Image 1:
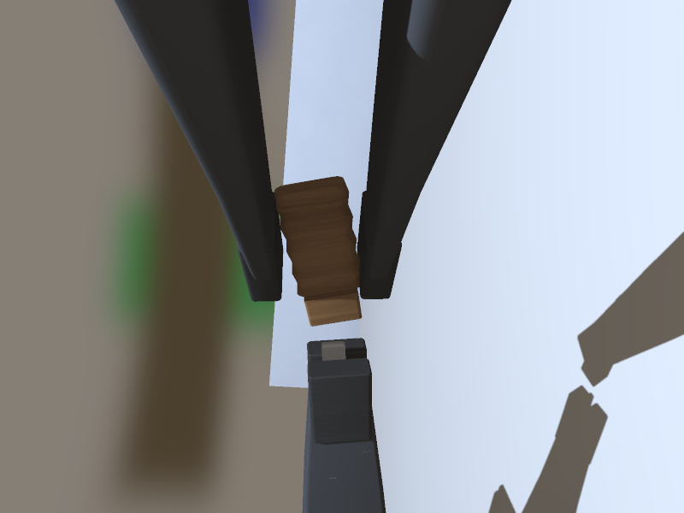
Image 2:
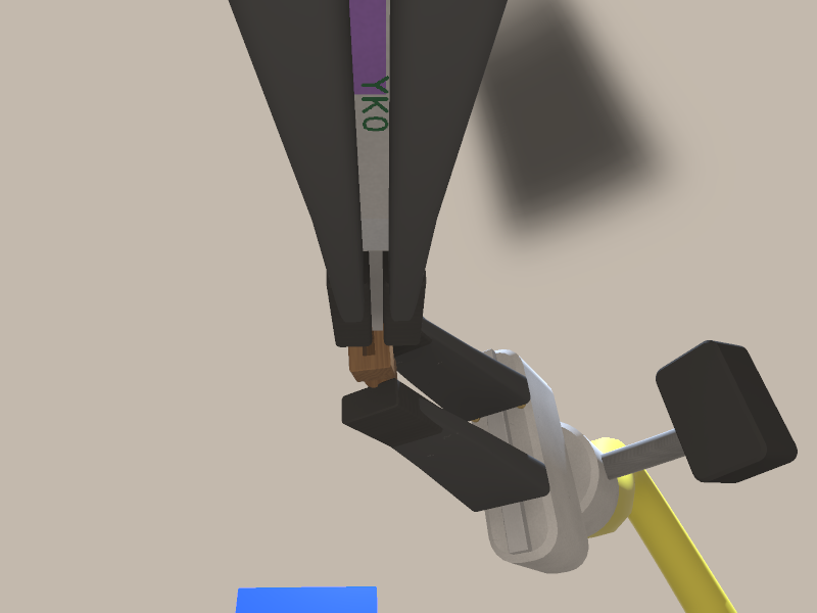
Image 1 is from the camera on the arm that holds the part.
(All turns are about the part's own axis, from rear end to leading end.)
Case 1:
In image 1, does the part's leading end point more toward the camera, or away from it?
away
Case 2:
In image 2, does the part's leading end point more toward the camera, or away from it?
toward
